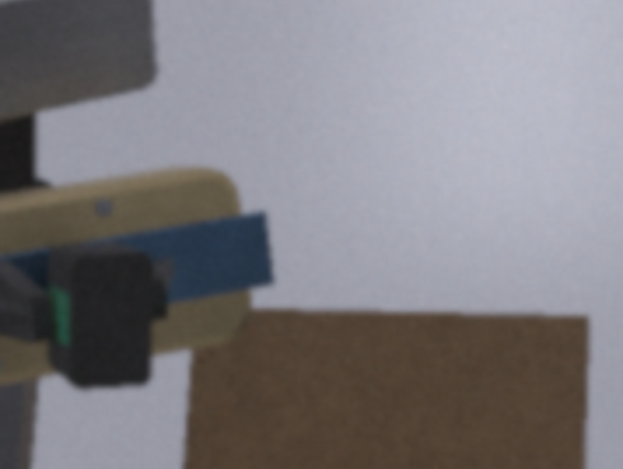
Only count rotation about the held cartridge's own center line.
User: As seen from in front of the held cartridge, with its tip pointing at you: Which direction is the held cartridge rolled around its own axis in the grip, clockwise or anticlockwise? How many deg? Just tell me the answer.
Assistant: clockwise, 7°
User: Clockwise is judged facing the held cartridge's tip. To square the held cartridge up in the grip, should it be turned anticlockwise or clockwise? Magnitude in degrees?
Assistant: anticlockwise, 7°
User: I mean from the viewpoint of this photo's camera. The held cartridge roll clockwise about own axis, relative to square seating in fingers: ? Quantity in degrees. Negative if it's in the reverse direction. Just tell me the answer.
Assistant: 7
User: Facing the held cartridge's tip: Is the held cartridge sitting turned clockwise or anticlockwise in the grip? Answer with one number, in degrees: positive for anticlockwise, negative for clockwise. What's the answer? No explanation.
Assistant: -7
